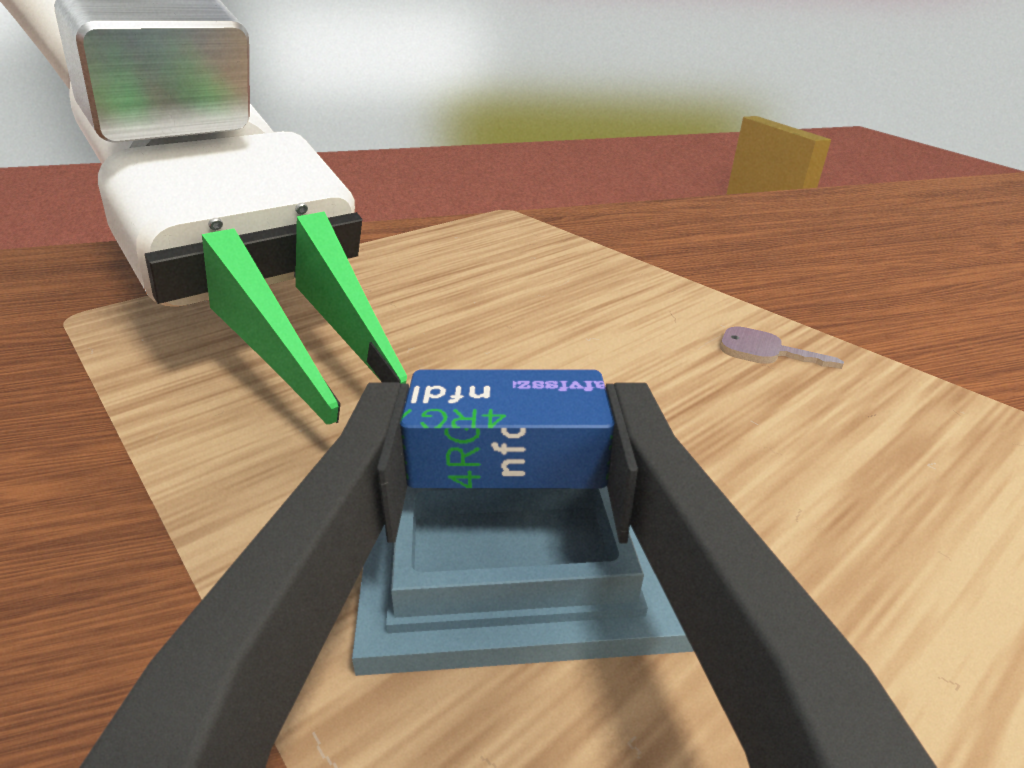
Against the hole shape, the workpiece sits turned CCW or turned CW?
CW
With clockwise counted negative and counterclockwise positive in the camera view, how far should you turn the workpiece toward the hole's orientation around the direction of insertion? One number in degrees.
+6°
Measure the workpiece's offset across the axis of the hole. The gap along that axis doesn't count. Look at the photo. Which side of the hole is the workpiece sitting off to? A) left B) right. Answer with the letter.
A
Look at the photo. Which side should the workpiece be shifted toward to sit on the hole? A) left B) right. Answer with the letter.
B
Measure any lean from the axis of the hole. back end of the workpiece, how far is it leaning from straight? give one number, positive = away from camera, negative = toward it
+3°
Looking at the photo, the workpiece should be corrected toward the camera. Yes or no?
Yes
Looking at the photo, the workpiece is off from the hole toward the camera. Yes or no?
No
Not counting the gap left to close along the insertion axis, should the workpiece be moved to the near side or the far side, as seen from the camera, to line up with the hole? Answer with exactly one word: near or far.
near
